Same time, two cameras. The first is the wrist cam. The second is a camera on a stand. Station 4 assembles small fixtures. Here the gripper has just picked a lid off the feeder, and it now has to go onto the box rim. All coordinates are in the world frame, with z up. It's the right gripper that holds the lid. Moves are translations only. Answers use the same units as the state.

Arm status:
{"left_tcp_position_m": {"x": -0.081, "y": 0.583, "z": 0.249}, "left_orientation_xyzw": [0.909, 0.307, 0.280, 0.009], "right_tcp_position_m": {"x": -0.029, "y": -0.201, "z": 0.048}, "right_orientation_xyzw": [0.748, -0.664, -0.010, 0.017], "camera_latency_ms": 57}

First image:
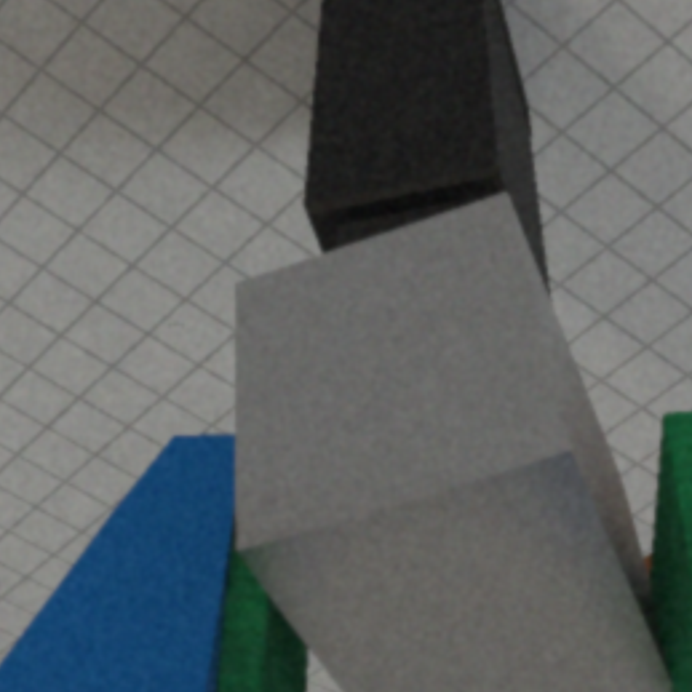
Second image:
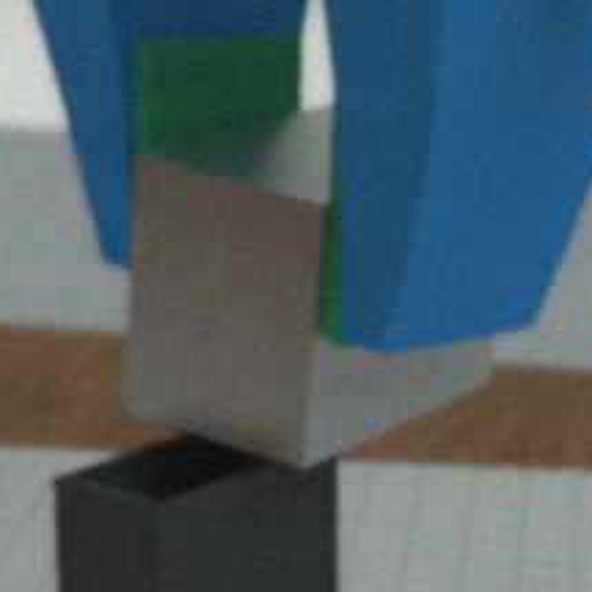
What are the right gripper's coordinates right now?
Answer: {"x": -0.029, "y": -0.201, "z": 0.048}
